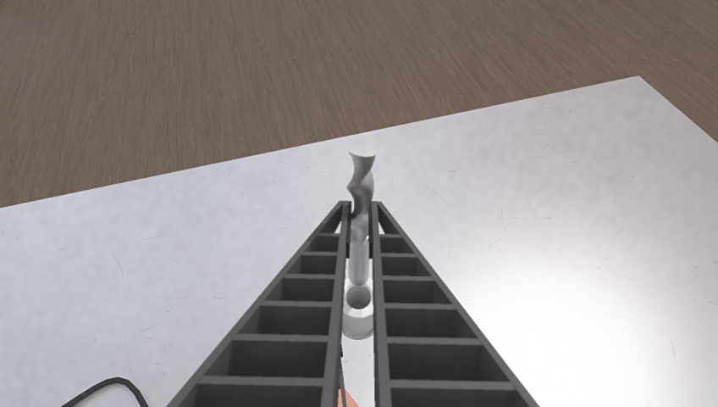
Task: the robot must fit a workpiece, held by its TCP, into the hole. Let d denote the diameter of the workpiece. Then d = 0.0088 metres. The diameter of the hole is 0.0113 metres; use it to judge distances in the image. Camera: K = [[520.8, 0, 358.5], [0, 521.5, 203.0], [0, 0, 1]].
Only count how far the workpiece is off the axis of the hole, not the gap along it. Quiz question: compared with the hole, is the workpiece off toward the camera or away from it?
Away from it
